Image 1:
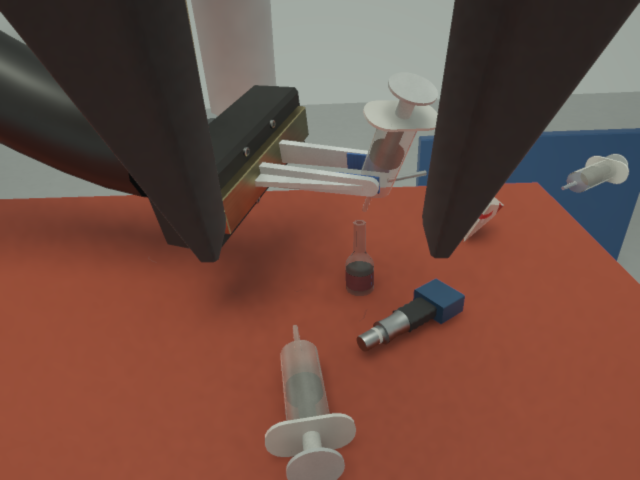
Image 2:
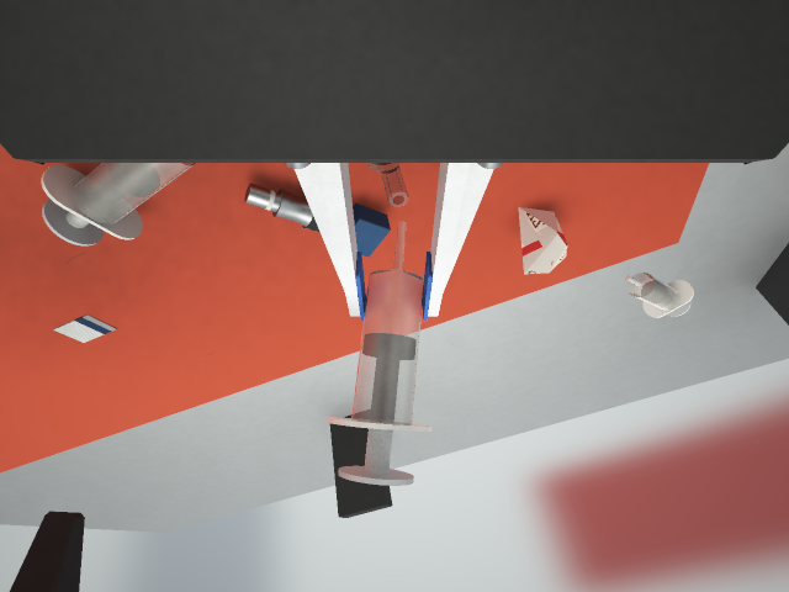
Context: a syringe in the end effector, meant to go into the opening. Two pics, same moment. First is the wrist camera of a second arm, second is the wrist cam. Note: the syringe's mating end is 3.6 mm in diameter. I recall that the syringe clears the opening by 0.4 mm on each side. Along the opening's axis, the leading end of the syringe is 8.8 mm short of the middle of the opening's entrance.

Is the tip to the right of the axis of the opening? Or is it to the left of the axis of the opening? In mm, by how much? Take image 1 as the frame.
2.9 mm right
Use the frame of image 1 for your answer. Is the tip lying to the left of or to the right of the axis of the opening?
right
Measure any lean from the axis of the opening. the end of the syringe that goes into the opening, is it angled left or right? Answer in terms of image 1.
left
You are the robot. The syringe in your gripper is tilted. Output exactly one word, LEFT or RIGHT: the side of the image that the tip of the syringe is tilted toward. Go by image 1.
LEFT
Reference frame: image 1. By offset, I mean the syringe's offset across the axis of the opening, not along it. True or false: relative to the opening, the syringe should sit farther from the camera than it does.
True
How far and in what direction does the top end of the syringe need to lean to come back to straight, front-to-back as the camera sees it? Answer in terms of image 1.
22° away from the camera
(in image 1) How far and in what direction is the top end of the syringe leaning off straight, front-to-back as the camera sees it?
22° toward the camera
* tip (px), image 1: (364, 210)
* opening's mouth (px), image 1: (359, 222)
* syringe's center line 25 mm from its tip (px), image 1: (375, 181)
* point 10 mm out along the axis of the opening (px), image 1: (359, 207)
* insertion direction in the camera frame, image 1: [0.05, 0.87, 0.49]
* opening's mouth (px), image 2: (398, 200)
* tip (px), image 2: (402, 222)
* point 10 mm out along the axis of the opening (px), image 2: (403, 218)
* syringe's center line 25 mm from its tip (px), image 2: (395, 288)
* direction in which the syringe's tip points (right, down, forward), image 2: [0.10, -0.96, 0.26]
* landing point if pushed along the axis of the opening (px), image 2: (398, 206)
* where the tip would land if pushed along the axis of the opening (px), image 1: (364, 223)
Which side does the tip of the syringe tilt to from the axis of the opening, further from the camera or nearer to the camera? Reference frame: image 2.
nearer
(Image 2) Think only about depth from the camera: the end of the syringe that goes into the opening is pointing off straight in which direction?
Toward the camera
